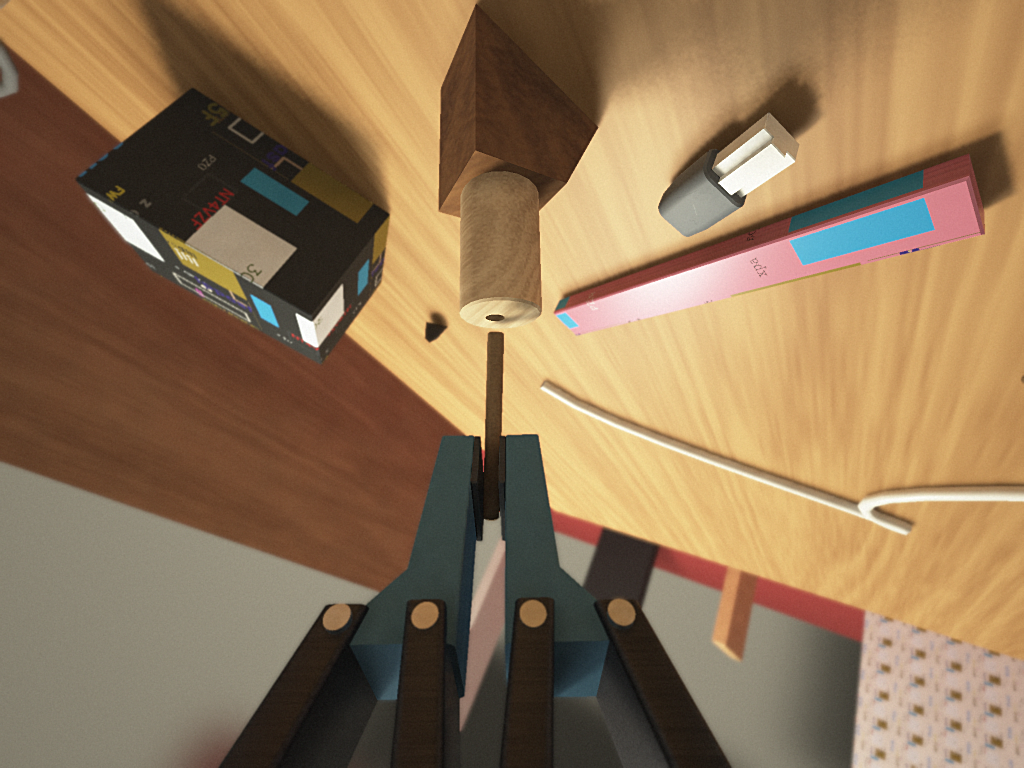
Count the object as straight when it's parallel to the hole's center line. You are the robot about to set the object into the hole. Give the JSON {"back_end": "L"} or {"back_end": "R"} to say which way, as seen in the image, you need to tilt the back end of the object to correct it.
{"back_end": "R"}
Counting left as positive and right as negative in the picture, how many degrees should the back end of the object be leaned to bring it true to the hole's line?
-2°
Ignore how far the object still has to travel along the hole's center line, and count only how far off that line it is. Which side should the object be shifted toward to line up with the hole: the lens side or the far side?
the lens side
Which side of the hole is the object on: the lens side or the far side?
the far side
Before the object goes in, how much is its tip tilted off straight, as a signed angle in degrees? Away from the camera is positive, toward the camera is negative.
-11°
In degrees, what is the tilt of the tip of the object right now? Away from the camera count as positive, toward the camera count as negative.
-11°
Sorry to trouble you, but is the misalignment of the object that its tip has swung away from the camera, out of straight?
No
